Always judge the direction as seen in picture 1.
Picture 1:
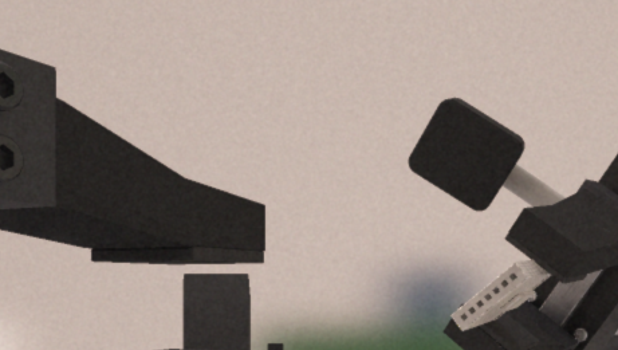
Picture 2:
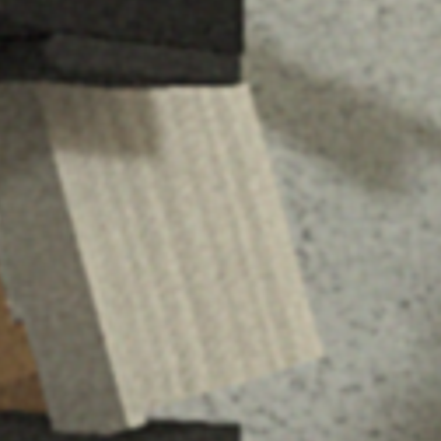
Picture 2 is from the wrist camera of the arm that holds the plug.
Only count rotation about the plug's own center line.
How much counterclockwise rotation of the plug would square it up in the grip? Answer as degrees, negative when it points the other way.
+15.5
